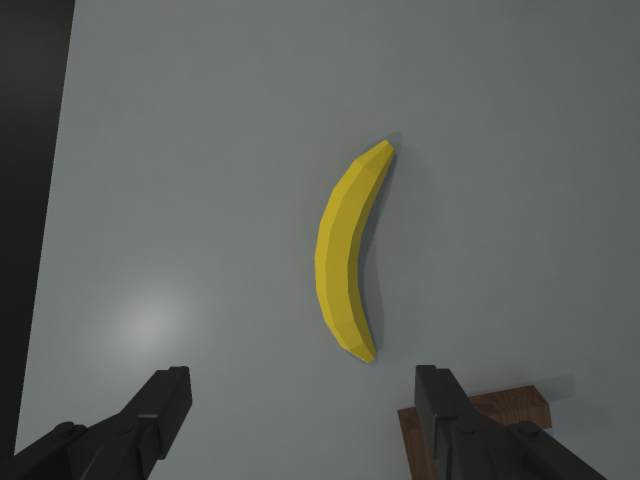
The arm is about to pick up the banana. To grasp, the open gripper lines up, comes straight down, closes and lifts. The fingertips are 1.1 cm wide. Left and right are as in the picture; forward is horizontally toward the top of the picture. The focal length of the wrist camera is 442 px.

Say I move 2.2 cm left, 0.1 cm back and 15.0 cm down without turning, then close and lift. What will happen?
A finger hits the banana on the way in.

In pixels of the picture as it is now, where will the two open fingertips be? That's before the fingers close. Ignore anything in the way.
[227, 256] and [337, 255]

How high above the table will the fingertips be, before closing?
1.4 cm
